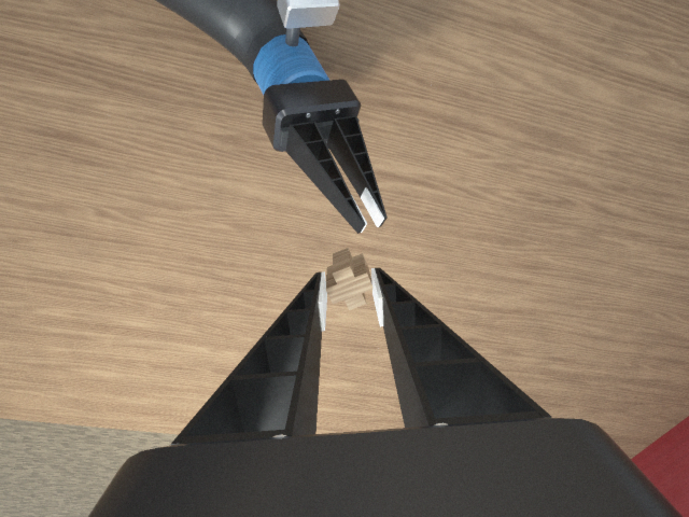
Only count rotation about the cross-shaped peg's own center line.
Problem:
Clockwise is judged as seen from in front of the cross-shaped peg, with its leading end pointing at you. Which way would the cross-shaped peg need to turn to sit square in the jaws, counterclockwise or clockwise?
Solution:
counterclockwise
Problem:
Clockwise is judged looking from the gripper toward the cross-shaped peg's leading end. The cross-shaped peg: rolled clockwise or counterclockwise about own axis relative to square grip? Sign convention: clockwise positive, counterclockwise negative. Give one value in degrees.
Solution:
-18
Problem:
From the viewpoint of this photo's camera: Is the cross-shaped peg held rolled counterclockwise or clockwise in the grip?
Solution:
counterclockwise
